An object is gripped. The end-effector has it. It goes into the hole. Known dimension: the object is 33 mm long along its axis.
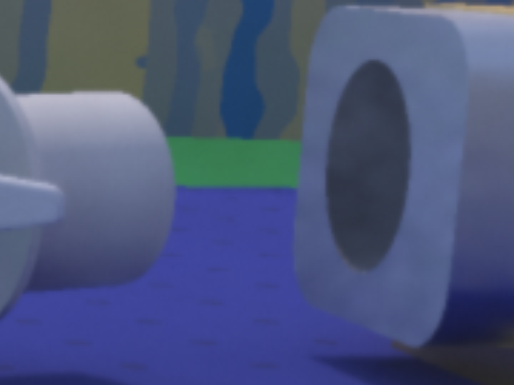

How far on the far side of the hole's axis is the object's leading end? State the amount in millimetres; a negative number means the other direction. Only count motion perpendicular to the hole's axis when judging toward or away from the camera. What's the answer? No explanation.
0.1
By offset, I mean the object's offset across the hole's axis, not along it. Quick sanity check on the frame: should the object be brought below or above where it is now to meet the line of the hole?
Above
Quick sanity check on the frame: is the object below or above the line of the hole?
Below
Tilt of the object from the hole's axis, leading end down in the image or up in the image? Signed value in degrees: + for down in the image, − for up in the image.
-3
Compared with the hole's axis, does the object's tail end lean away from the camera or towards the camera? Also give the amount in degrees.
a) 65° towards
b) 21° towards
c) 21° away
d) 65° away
b
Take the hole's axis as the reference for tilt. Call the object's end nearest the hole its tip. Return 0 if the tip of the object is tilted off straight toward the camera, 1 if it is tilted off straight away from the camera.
1
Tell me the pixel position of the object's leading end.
(112, 189)
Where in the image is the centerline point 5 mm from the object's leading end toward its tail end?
(89, 190)
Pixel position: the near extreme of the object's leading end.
(175, 189)
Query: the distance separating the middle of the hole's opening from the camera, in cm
47.2 cm
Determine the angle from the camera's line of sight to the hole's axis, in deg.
67
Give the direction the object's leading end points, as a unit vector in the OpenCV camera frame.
[0.86, -0.11, 0.49]
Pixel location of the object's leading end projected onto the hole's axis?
(114, 160)
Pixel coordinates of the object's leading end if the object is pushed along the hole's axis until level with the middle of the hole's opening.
(364, 195)
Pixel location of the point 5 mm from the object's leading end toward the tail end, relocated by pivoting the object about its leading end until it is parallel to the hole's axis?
(84, 188)
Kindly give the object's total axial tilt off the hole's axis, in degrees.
21
